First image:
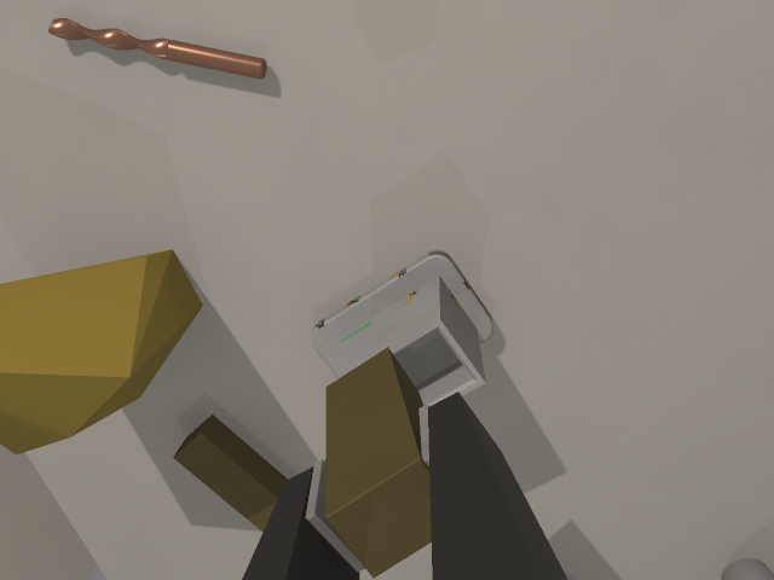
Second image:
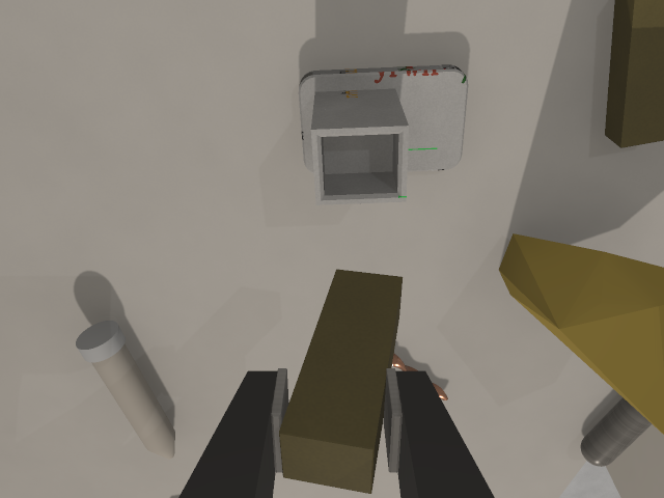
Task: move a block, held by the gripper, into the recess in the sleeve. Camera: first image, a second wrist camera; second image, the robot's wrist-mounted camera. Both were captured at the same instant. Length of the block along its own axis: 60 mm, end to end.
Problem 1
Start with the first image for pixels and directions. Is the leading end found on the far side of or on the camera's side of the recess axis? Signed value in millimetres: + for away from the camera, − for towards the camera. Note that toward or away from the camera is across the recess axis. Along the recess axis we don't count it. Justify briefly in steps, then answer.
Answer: The first image: leading end at (372, 388), recess at (423, 375)
The second image: leading end at (368, 293), recess at (360, 167)
Let g be the gap along the axis, d the offset away from the first image's camera, and s the offset to the right in the first image
s ≈ -14.8 mm
In the first image it looks 4.2 mm out along the axis: 0.48 g + 0.88 d + 0.06 s = 4.2
In the second image it looks 38.0 mm out along the axis: 0.4 g - 0.65 d - 0.64 s = 38.0
Solving: g = 42.8 mm, d = -17.6 mm
=> -17.6
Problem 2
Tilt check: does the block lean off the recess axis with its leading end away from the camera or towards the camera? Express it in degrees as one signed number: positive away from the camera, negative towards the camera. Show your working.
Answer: Leading end at (372, 388)
50 mm back along its center line: (391, 489)
If it were straight, that would be at (348, 516)
The difference has a component of 28.3 px towards the camera
At about 4.17 px/mm, that's 28.3 / 4.17 = 6.8 mm
Its back end leans asin(6.8 / 50) = 8° that way, so its leading end points away from the camera
=> 8
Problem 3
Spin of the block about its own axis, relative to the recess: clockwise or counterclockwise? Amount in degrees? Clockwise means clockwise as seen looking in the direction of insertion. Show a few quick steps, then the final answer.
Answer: Across its leading end, its midline runs from (342, 408) to (403, 369)
Matched to the recess, that would run from (343, 409) to (402, 367)
So it's rolled about 2° clockwise
=> clockwise, 2°
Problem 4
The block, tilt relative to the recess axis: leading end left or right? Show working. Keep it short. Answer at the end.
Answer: Leading end at (372, 388)
50 mm back along its center line: (391, 489)
If it were straight, that would be at (348, 516)
The difference has a component of 39.3 px right
At about 5.15 px/mm, that's 39.3 / 5.15 = 7.6 mm
Its back end leans asin(7.6 / 50) = 9° that way, so its leading end points left
=> left
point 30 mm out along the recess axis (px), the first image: (421, 423)
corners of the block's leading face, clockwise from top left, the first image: (326, 386), (388, 346), (418, 391), (358, 429)
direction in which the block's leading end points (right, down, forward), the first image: [-0.10, -0.23, 0.97]
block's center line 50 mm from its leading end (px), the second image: (335, 426)
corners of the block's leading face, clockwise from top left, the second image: (336, 268), (402, 276), (399, 317), (336, 309)
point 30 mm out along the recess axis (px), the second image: (364, 207)
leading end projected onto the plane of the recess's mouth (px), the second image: (362, 223)
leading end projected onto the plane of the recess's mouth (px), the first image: (384, 325)
